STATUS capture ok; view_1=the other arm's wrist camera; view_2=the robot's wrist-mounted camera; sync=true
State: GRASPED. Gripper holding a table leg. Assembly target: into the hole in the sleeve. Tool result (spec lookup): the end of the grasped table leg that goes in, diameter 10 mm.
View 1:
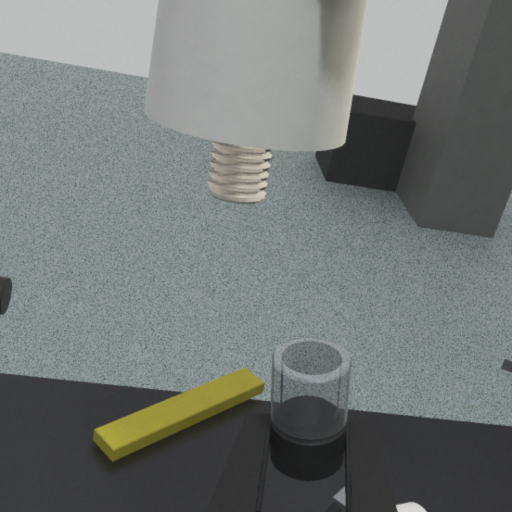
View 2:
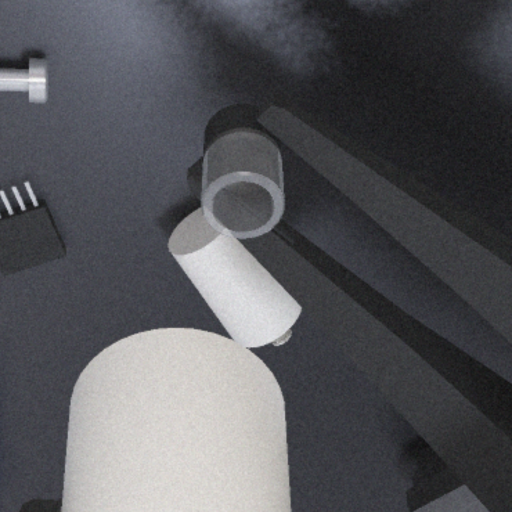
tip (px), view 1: (235, 194)
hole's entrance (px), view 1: (311, 357)
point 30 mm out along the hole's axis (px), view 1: (319, 201)
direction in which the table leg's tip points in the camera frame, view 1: [-0.15, 0.91, 0.38]
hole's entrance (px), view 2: (242, 207)
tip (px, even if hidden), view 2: (177, 368)
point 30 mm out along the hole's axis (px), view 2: (243, 324)
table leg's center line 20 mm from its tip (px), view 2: (176, 453)
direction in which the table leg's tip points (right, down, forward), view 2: [0.06, -0.52, 0.85]
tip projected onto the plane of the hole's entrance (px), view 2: (184, 249)
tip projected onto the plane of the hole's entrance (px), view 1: (236, 349)
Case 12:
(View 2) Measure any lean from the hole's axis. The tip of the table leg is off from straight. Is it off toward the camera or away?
away
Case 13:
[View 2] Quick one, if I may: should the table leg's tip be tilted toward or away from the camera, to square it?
Toward
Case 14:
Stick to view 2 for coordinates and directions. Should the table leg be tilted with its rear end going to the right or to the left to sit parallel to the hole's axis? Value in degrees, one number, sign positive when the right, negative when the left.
-2
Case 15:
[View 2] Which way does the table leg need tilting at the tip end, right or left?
Right
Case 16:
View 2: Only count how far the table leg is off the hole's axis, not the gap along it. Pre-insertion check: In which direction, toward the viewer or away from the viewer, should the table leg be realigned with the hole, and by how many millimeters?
Toward the viewer, 9.6 mm
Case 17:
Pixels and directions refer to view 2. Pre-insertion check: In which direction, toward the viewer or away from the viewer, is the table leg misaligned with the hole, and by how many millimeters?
Away from the viewer, 9.6 mm
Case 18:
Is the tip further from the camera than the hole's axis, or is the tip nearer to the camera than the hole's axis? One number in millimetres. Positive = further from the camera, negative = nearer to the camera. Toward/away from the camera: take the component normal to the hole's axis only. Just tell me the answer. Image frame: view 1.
1.8
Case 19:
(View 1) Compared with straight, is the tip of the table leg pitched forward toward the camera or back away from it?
The tip is pitched forward toward the camera.
